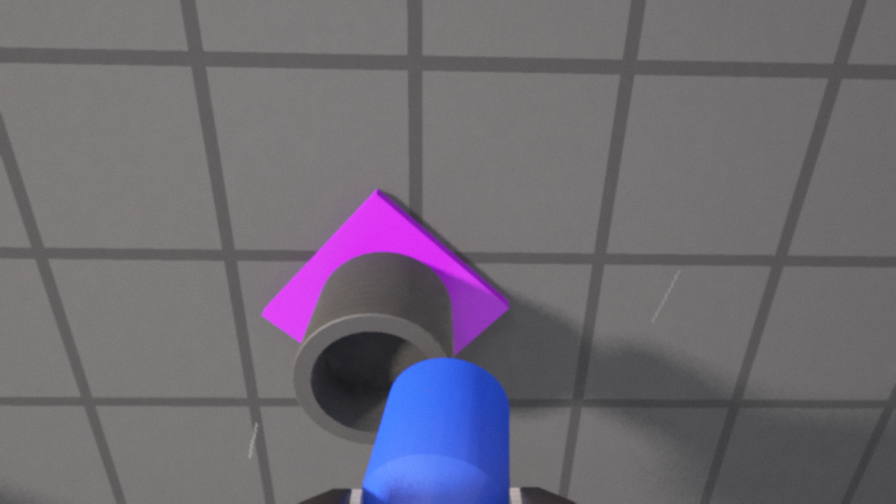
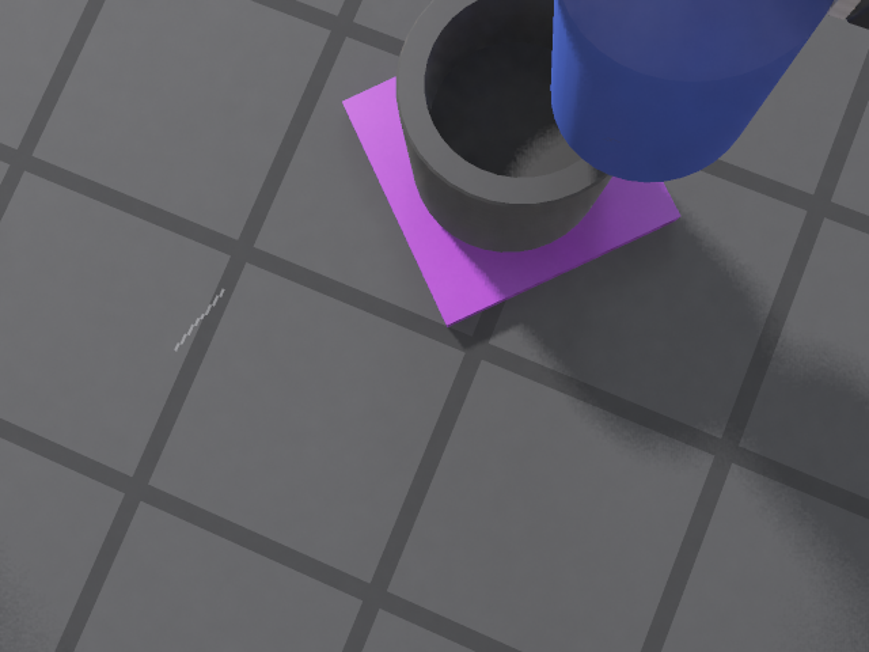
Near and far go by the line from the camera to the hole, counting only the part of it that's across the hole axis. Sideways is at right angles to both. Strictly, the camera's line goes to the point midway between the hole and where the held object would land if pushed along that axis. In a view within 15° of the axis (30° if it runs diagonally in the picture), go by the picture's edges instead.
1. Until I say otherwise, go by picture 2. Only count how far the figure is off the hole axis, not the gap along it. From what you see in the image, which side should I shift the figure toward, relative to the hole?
The left
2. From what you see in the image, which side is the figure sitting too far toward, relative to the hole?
The right
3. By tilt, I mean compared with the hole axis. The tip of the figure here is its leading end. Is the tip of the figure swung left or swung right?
It's swung right.
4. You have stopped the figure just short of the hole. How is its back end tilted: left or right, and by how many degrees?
Left, 7°
